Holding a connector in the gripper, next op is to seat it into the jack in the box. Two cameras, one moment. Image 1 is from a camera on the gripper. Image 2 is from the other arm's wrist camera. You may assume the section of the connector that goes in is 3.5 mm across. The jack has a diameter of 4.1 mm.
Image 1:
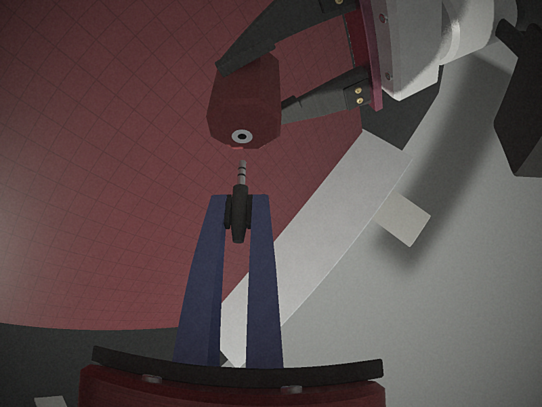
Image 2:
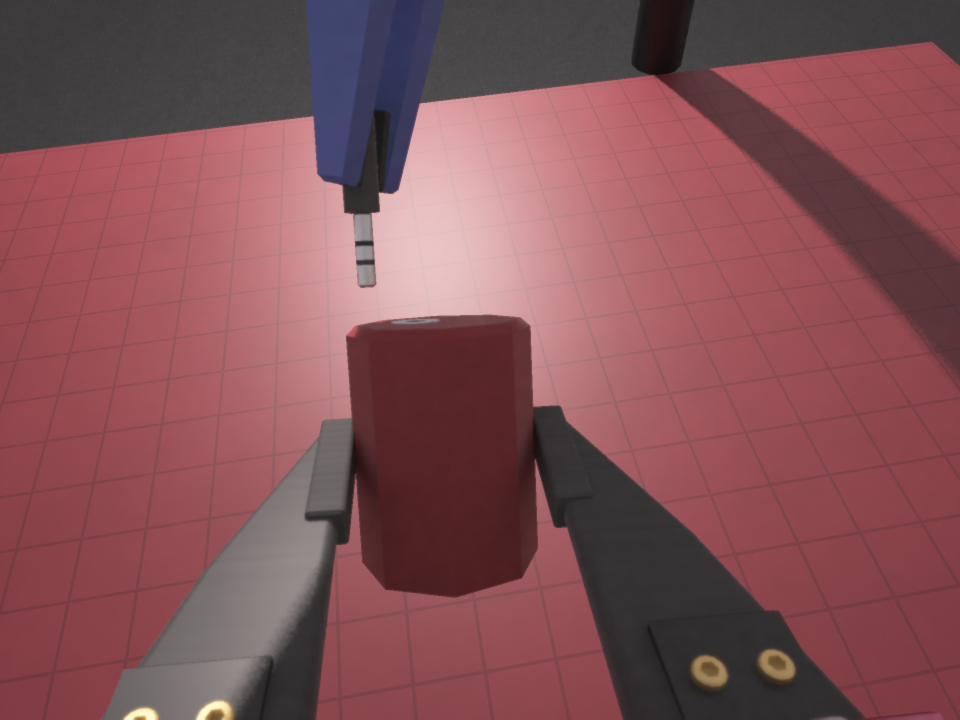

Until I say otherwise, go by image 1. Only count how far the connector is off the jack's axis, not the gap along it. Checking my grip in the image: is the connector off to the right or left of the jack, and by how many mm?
Right, 0.9 mm

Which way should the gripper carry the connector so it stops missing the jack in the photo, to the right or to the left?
It should carry it to the left.

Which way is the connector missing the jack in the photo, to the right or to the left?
It's missing it to the right.

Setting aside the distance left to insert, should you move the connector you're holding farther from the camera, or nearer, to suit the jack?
Nearer

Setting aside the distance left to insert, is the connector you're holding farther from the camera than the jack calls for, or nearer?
Farther
